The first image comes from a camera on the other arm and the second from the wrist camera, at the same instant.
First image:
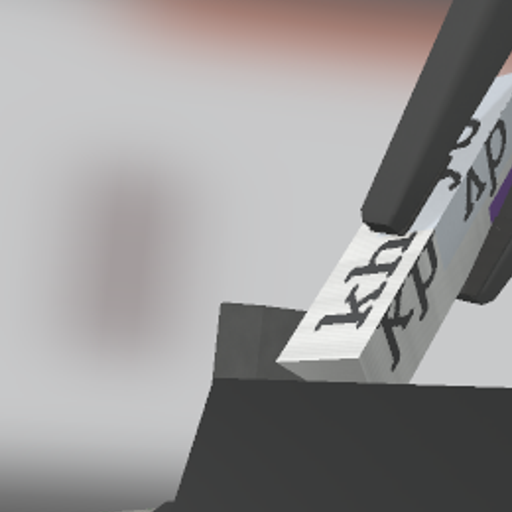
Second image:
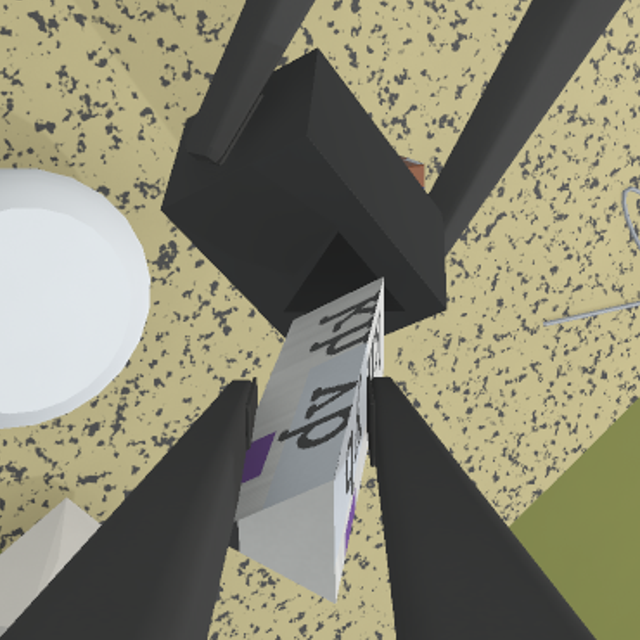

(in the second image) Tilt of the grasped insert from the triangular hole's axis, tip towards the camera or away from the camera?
Away
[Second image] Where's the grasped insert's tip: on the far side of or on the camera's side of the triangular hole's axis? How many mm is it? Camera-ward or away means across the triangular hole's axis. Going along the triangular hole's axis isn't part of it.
0.6 mm to the far side
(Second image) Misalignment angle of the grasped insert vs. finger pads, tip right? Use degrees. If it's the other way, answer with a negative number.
9
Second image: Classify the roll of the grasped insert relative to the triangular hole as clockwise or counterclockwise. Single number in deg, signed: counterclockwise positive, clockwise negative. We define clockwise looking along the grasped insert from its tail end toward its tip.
-31
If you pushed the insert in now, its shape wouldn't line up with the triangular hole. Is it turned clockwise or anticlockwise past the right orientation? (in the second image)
It's turned clockwise past it.
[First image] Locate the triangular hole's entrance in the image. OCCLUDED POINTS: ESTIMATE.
(342, 440)
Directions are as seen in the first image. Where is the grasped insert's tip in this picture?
(339, 383)
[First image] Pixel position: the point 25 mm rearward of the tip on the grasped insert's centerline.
(416, 251)
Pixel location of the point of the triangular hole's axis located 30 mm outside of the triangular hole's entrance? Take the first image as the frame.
(377, 278)
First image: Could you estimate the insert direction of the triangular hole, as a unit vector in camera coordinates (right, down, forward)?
[-0.13, 0.76, -0.64]
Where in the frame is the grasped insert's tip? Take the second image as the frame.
(353, 323)
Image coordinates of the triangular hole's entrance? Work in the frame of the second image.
(342, 286)
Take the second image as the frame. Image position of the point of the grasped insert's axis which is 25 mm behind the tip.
(331, 399)
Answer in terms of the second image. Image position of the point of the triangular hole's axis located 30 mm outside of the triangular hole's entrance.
(333, 419)
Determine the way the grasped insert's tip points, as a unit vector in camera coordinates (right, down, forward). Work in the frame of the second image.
[0.11, -0.37, 0.92]
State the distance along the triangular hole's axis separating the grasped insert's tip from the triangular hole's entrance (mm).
8.5
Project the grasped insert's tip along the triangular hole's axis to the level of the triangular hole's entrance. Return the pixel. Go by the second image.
(355, 289)
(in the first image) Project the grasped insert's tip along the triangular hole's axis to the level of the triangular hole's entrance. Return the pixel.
(327, 433)
